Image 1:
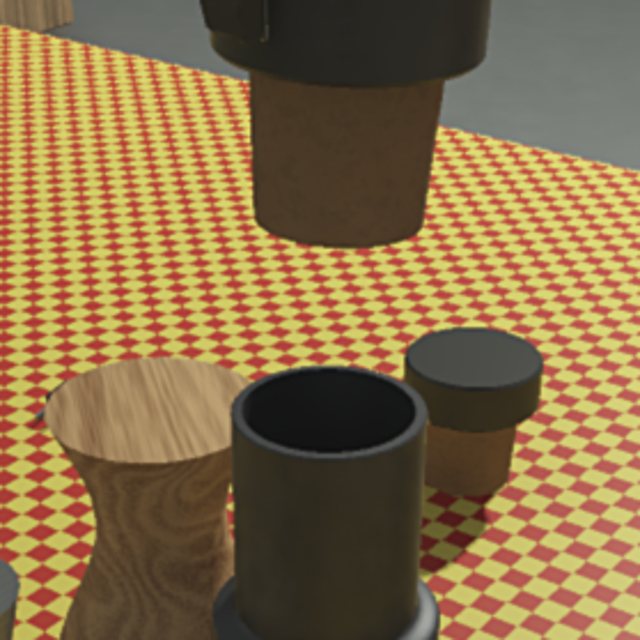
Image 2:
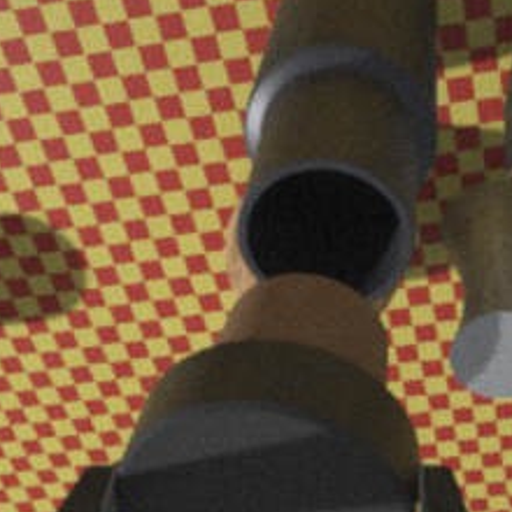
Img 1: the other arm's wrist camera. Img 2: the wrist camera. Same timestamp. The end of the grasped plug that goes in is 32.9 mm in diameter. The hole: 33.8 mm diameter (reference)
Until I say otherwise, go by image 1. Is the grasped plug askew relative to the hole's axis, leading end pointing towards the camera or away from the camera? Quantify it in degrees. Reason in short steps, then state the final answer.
If it were straight, the grasped plug would be seen about 68° from end-on
It's seen about 71° from end-on
Its rear end leans 71 - 68 = 3° away from the camera, so its leading end points towards the camera
So: towards, 3°
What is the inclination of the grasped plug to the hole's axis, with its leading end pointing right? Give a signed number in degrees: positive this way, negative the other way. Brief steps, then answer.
Leading end at (338, 218)
30 mm back along its center line: (348, 42)
If it were straight, that would be at (341, 44)
The difference has a component of 6.9 px right
At about 6.01 px/mm, that's 6.9 / 6.01 = 1.1 mm
Its rear end leans asin(1.1 / 30) = 2° that way, so its leading end points left
So: -2
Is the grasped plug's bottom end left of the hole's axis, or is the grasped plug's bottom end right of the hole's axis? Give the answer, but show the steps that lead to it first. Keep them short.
Leading end at (338, 218), hole at (328, 409)
Gap along the axis ≈ 38.7 mm
Pushed straight in, it lands at (335, 411)
Its miss has a component of 6.6 px right
Scale that way ≈ 5.19 px/mm
Offset = 6.6 / 5.19 = 1.3 mm
So: right
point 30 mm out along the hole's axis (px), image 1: (330, 262)
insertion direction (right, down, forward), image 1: [0.01, 0.81, 0.59]
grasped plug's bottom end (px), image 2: (307, 342)
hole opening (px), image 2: (325, 239)
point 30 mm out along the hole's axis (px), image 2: (312, 322)
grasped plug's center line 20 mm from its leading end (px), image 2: (289, 413)
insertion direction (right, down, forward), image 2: [0.03, -0.63, 0.78]
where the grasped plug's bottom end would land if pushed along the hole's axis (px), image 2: (324, 233)
